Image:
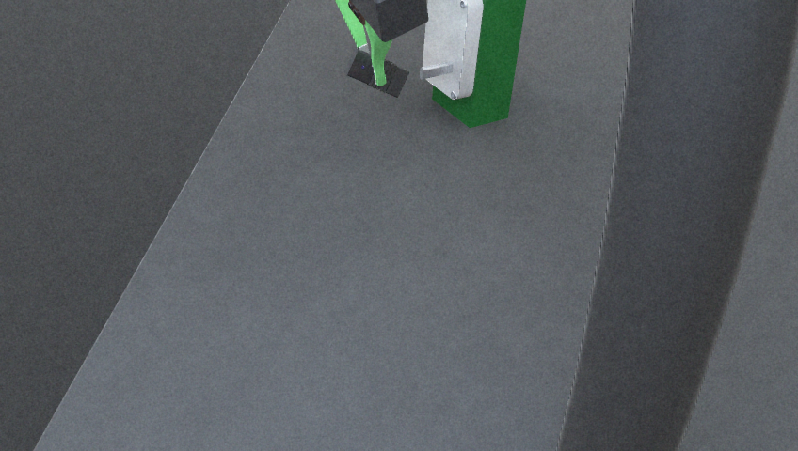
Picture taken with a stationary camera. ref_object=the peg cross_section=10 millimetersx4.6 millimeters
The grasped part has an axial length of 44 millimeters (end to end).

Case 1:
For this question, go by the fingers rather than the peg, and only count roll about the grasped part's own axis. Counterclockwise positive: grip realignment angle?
-20°

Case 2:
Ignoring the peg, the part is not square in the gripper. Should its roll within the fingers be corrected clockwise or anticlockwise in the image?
Clockwise

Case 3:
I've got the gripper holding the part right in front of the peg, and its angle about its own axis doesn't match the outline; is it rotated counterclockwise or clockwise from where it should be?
It's rotated 9° counterclockwise from where it should be.

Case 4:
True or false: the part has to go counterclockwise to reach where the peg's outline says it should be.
False.

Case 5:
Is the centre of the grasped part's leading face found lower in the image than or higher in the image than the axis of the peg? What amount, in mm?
lower, 3.5 mm

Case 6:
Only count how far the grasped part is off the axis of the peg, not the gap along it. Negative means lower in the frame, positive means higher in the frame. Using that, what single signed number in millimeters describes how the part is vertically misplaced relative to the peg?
-3.5 mm

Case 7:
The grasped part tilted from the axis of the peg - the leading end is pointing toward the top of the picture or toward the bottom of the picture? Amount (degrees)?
down, 32°

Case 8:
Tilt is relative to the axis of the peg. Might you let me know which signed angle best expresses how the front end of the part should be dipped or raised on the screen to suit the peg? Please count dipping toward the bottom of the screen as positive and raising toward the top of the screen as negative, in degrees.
-32°
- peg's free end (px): (421, 73)
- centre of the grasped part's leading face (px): (400, 82)
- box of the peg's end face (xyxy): [419, 67, 423, 79]
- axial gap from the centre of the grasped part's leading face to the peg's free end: 18.9 mm
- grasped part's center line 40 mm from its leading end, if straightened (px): (355, 92)
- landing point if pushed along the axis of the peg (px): (420, 78)
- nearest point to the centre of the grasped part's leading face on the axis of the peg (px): (400, 77)
